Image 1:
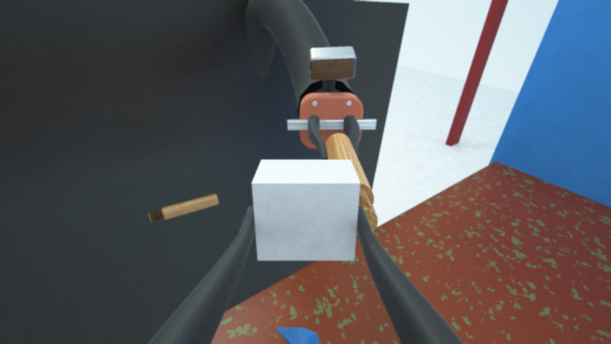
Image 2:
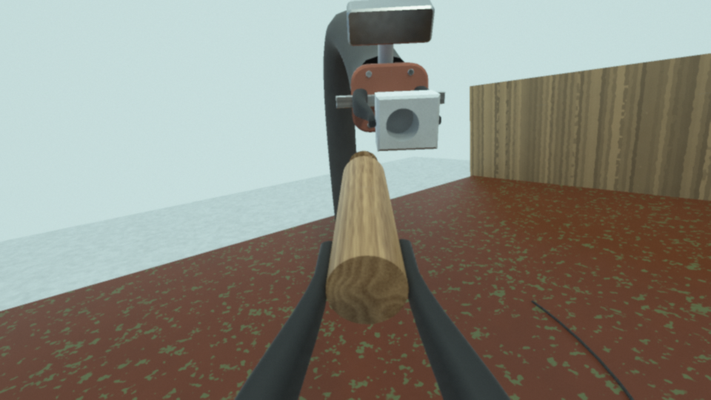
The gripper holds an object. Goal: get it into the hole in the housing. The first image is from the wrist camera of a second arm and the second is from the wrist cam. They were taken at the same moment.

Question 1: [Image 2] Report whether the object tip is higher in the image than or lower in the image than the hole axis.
Lower
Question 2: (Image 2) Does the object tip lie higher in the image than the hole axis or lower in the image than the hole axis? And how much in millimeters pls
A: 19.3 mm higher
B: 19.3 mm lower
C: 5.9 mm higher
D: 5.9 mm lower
B
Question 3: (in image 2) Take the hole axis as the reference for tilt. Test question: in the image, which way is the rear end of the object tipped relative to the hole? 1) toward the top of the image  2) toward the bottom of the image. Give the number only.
1
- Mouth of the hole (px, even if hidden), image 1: [313, 194]
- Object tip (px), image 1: [361, 223]
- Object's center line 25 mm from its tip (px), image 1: [353, 196]
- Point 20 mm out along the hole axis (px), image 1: [312, 175]
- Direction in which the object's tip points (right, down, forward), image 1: [-0.01, 0.40, -0.91]
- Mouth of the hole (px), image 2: [402, 125]
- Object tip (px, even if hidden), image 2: [363, 164]
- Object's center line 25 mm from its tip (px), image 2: [363, 179]
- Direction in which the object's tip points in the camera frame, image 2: [0.01, -0.37, 0.93]
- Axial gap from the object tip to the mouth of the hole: 8.5 mm
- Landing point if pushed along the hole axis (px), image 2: [363, 160]
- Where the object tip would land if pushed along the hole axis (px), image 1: [364, 233]
